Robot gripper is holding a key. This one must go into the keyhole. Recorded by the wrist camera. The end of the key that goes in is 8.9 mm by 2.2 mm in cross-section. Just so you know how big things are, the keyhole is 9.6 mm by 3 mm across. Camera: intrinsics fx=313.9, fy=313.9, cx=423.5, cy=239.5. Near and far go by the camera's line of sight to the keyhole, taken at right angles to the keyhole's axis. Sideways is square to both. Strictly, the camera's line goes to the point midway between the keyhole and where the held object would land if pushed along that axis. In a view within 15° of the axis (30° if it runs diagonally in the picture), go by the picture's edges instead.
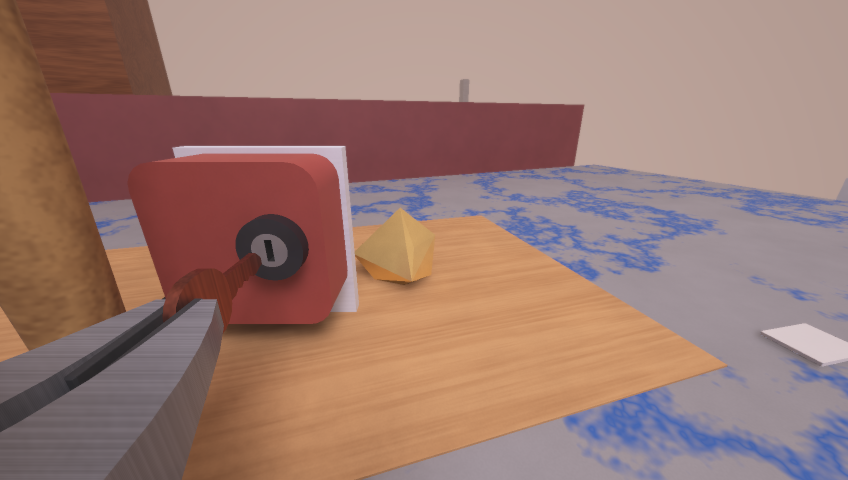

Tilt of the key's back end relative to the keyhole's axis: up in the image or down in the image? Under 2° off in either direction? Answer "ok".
ok
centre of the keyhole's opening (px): (269, 250)
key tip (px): (258, 260)
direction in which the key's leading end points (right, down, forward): [0.00, -0.37, 0.93]
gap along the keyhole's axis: 9.3 mm
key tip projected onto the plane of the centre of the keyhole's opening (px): (269, 250)
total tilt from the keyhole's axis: 0°
